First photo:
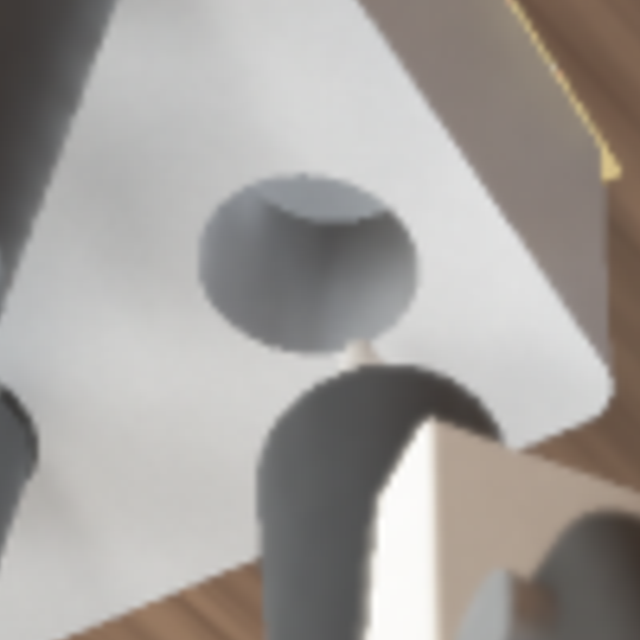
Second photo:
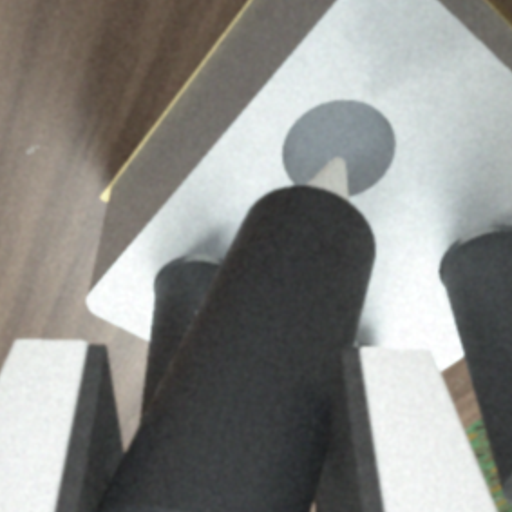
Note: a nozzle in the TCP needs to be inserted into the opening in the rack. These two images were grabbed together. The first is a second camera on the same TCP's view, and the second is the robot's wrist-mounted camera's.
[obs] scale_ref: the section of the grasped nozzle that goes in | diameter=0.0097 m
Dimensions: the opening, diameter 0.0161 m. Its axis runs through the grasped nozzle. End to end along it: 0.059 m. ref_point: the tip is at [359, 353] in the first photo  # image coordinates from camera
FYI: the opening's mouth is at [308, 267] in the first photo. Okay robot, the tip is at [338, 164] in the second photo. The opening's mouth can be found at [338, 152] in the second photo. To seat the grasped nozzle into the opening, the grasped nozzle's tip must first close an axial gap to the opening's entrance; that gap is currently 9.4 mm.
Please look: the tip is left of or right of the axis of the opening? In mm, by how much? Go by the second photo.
left, 0.3 mm
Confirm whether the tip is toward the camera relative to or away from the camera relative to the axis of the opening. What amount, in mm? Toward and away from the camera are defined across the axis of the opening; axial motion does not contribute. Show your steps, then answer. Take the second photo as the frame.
The second photo: tip at [338, 164], opening at [338, 152]
The first photo: tip at [359, 353], opening at [308, 267]
Let g be the gap along the axis, d the offset away from the second photo's camera, and s the offset to the right in the second photo
s ≈ -0.3 mm
In the second photo it looks 1.4 mm out along the axis: 0.55 g + 0.84 d = 1.4
In the first photo it looks 4.4 mm across the axis (right is positive): -1.0 d + 0.03 s = 4.4
Solving: g = 9.3 mm, d = -4.4 mm
Answer: toward, 4.4 mm
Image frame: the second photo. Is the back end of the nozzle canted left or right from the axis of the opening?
left
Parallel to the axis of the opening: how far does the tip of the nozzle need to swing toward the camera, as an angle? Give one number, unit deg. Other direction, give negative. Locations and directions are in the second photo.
+7
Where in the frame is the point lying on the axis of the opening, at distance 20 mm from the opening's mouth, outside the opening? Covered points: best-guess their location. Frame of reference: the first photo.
[276, 452]
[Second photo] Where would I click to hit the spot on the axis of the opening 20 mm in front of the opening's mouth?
[353, 243]
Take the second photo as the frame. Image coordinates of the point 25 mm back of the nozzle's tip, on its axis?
[292, 284]
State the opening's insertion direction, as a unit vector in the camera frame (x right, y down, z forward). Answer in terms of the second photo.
[0.00, -0.75, 0.66]
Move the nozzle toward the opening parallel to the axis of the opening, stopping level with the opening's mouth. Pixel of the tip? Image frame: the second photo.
[331, 125]
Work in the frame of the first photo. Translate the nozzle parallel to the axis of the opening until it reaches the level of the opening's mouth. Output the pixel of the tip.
[369, 271]
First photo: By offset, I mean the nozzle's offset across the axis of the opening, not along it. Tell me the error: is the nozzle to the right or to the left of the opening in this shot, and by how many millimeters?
To the right, 4.4 millimeters
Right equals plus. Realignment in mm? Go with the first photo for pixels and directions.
-4.4 mm
